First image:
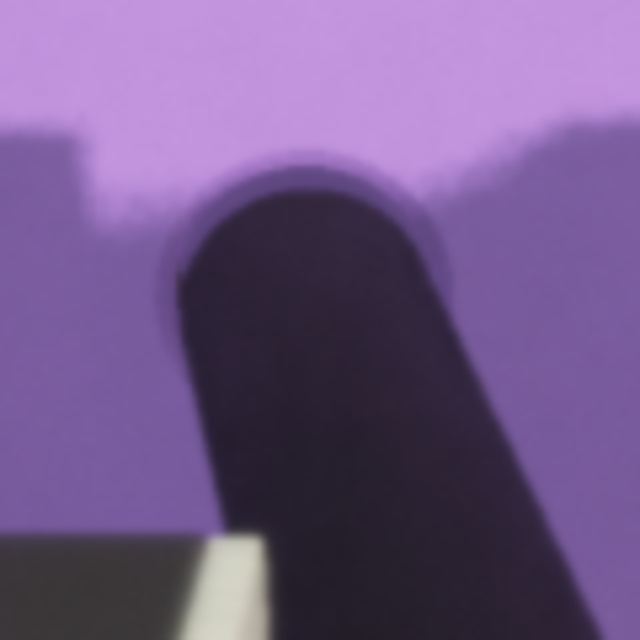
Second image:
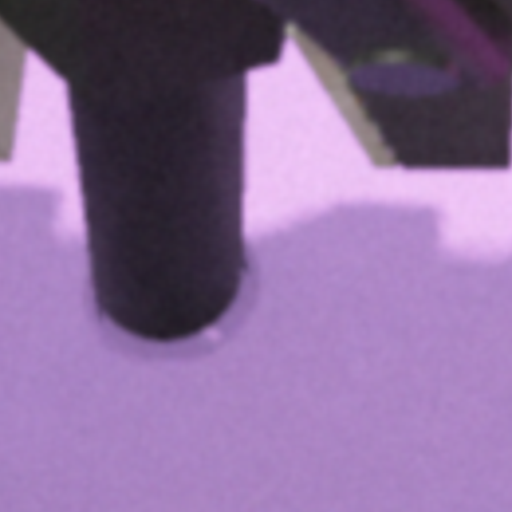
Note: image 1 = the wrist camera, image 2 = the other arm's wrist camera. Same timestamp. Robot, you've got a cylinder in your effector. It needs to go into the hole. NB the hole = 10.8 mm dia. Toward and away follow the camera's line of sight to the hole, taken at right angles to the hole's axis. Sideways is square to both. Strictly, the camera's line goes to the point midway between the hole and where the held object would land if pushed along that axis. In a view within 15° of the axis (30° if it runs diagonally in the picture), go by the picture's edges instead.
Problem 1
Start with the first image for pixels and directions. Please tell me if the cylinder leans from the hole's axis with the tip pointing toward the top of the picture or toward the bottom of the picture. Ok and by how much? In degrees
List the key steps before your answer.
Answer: Tip at x=305, y=309
30 mm back along its center line: x=412, y=616
If it were straight, that would be at x=284, y=499
The difference has a component of 124.6 px toward the bottom of the picture
At about 30.68 px/mm, that's 124.6 / 30.68 = 4.1 mm
Its tail end leans asin(4.1 / 30) = 8° that way, so its tip points toward the top of the picture
Answer: 8° up

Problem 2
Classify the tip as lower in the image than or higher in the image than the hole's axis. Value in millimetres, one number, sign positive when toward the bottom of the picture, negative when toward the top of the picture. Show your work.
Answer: Tip at x=305, y=309, hole at x=305, y=296
Gap along the axis ≈ 2.6 mm
Pushed straight in, it lands at x=307, y=297
Its miss has a component of 1.1 px toward the bottom of the picture
Scale that way ≈ 23.63 px/mm
Offset = 1.1 / 23.63 = 0.0 mm
Answer: 0.0
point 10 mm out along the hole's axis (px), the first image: x=299, y=346
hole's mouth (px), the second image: x=171, y=284
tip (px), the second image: x=167, y=268
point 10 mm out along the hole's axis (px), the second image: x=152, y=219
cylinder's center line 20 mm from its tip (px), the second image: x=162, y=172
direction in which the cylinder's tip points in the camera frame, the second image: [-0.16, 0.46, 0.87]
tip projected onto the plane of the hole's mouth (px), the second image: x=172, y=285

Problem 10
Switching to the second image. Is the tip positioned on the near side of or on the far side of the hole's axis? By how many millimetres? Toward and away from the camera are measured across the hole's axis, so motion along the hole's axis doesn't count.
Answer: 0.1 mm to the near side
